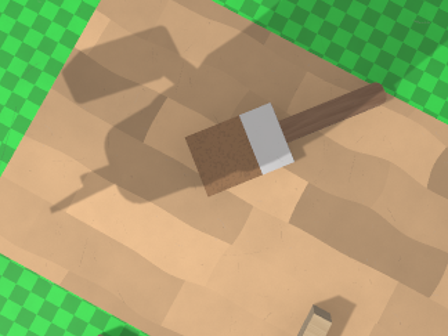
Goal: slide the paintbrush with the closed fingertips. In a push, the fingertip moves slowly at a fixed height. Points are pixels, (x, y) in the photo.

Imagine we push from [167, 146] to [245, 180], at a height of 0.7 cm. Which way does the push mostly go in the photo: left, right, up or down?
right

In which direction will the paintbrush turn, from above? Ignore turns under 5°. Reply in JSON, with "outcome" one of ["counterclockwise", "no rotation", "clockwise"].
{"outcome": "counterclockwise"}
